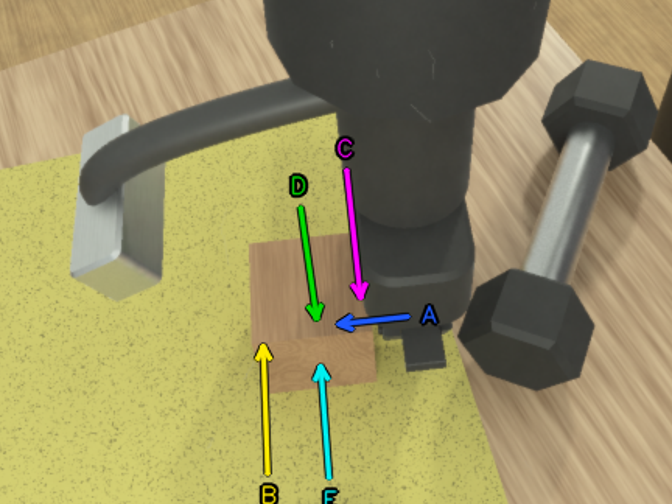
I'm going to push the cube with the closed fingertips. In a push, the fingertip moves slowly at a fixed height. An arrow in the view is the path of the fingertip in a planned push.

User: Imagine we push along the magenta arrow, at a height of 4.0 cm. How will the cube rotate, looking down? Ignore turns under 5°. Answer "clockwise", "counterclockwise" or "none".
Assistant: clockwise

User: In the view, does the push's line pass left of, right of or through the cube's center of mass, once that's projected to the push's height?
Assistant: Right of it

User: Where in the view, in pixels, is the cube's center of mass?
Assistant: (314, 314)

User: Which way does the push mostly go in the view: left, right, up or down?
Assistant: down
